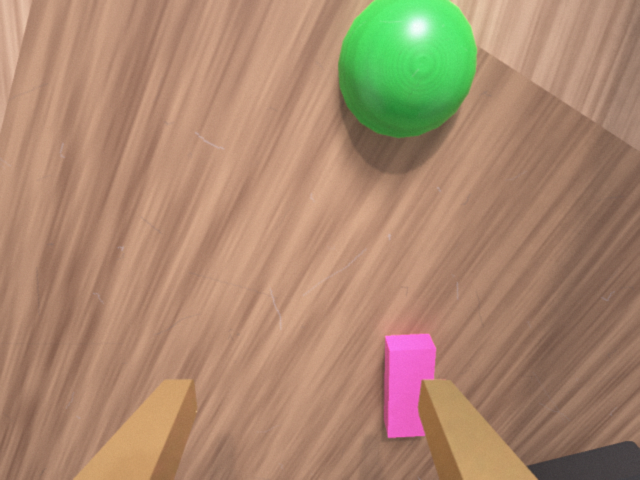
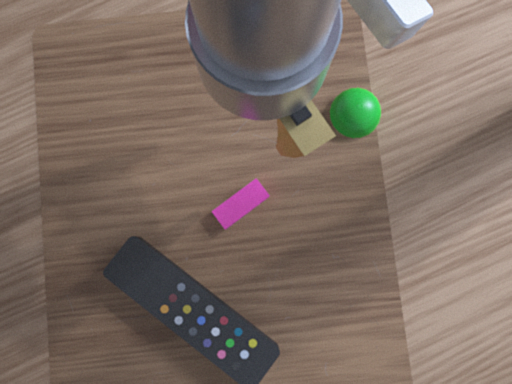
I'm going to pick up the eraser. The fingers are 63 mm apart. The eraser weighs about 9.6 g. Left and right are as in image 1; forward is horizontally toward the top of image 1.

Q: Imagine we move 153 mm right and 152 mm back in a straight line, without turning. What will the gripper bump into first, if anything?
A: Nothing
